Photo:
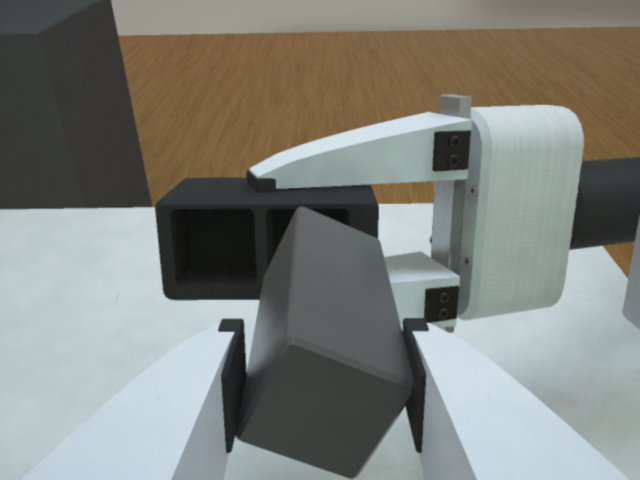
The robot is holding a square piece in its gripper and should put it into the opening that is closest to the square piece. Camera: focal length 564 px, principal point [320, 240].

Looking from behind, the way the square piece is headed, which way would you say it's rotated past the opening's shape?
Clockwise.
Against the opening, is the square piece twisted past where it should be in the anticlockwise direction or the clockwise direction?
clockwise
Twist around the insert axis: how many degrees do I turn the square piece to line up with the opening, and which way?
25°, counterclockwise
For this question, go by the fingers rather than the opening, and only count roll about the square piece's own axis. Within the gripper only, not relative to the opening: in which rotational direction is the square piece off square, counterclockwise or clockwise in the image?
Clockwise
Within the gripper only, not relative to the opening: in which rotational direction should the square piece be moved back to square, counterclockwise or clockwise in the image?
Counterclockwise
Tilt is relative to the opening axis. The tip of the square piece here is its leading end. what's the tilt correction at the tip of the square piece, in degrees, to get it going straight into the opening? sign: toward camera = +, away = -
-7°
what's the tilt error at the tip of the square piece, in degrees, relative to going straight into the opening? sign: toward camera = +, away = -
+7°
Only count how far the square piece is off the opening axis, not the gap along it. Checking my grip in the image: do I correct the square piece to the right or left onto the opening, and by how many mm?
Left, 5 mm
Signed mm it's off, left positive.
-5 mm
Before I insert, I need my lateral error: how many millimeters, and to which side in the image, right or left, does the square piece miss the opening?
5 mm, right
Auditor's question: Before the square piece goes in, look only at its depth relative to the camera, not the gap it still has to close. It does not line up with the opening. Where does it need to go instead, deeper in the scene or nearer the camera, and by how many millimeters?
Deeper in the scene, 3 mm
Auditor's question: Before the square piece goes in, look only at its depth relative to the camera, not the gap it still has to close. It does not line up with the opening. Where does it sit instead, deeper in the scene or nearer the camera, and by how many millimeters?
Nearer the camera, 3 mm
